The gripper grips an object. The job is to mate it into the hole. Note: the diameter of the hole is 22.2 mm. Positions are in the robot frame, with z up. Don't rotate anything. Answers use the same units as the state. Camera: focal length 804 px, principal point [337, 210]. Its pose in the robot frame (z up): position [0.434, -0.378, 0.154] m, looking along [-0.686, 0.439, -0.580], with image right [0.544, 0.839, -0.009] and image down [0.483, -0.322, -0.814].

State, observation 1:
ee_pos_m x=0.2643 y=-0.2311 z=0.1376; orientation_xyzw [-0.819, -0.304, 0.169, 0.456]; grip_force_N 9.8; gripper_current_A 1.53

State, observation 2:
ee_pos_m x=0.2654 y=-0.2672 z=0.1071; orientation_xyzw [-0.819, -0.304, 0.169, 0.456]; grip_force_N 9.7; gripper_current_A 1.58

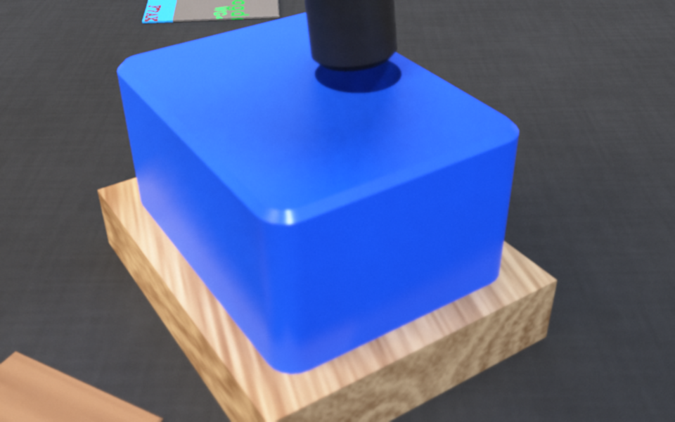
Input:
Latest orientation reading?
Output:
[-0.819, -0.304, 0.169, 0.456]

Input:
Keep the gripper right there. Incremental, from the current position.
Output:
x=0.0000 y=0.0000 z=0.0000

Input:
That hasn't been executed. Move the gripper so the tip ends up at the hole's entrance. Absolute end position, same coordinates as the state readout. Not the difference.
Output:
x=0.2679 y=-0.2679 z=0.1042
